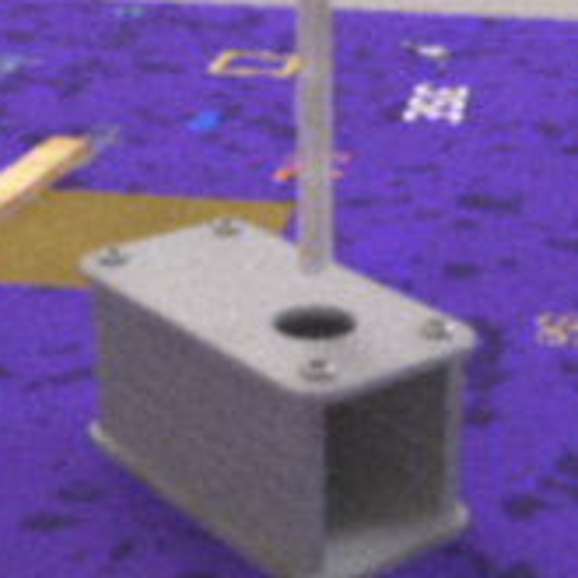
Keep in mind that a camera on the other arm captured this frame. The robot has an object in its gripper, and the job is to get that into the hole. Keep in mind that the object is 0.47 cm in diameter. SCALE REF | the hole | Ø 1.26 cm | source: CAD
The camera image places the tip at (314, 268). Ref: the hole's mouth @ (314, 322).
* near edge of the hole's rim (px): (314, 340)
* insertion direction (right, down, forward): [-0.03, 0.92, 0.39]
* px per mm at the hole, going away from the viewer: 2.8
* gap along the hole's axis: 8 mm
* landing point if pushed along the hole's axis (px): (314, 322)
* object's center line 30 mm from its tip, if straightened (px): (313, 62)
